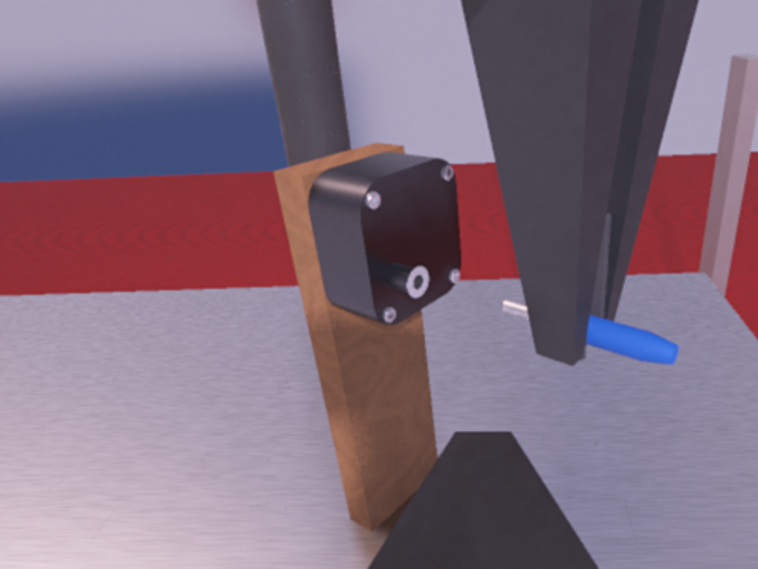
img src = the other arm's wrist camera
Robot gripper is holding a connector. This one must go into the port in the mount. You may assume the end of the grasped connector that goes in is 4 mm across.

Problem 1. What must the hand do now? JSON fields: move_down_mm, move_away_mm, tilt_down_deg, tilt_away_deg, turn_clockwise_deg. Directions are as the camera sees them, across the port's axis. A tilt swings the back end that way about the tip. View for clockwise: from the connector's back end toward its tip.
{"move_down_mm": 0.2, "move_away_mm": 0.1, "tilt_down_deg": -1, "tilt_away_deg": 2, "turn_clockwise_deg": 0}
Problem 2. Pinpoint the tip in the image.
(504, 305)
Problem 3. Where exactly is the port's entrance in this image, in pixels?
(418, 282)
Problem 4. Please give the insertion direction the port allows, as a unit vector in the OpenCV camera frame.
[-0.82, -0.25, 0.52]
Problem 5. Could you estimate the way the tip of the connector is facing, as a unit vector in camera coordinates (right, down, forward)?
[-0.80, -0.26, 0.54]
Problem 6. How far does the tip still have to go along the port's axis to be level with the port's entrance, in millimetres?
32.0 mm
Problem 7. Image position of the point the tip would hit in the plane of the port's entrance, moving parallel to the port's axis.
(418, 281)
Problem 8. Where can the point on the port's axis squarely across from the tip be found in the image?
(504, 306)
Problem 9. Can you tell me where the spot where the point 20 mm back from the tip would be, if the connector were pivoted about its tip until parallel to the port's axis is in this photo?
(569, 322)
